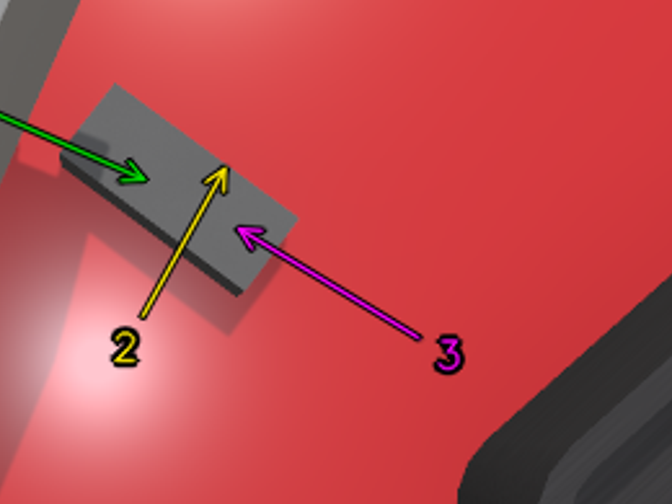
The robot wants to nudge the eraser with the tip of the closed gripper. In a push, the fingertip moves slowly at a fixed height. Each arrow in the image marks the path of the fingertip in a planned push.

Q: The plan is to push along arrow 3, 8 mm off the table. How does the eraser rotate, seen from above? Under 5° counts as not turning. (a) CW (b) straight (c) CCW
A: b
